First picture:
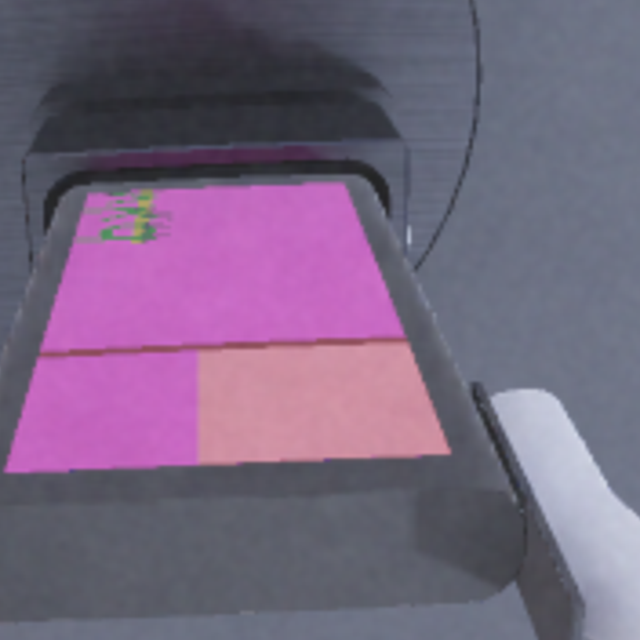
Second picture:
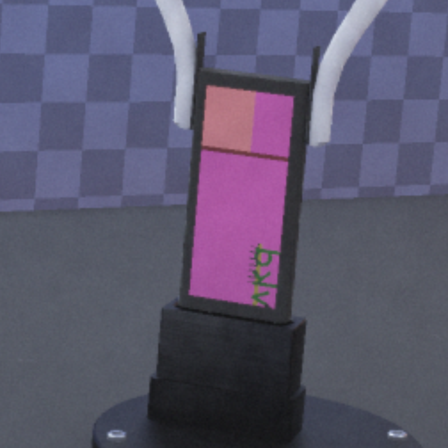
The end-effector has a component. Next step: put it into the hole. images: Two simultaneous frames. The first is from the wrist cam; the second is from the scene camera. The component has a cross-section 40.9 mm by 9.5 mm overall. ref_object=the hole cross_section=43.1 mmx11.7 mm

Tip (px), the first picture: (217, 213)
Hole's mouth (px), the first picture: (217, 213)
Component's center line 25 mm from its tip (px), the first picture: (219, 275)
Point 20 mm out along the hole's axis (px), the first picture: (219, 261)
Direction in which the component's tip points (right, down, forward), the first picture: [-0.02, -0.48, 0.88]
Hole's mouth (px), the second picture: (234, 312)
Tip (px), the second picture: (234, 312)
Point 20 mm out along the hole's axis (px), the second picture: (239, 257)
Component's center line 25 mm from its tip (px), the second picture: (240, 243)
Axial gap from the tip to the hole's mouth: 0.1 mm
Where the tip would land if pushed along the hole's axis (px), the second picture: (234, 312)
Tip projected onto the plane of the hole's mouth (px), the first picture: (217, 213)
